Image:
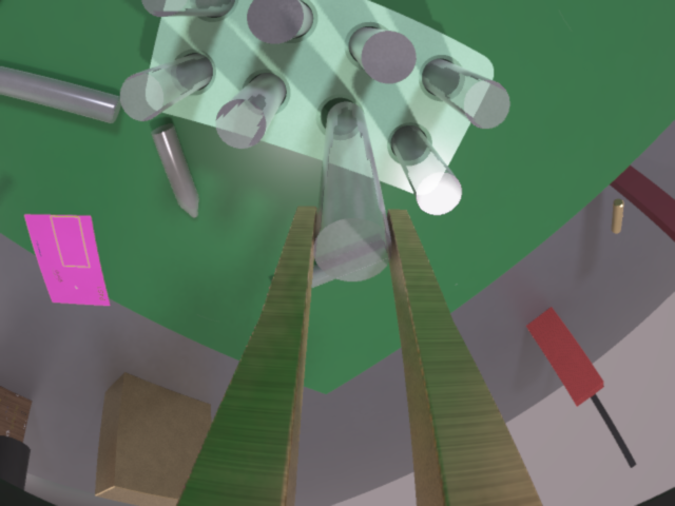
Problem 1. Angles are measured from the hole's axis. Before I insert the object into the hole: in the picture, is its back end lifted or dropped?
Dropped
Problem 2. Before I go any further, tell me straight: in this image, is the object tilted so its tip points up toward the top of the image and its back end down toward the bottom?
Yes
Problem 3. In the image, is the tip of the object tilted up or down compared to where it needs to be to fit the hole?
up
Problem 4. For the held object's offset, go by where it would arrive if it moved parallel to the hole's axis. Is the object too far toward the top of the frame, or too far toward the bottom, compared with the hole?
Too far toward the top
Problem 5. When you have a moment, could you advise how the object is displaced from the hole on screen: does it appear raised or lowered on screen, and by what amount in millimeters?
Raised, 1.0 mm
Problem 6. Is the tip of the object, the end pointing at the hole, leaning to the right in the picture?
Yes
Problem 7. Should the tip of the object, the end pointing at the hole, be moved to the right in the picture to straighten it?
No
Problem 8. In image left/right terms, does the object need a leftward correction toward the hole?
Yes
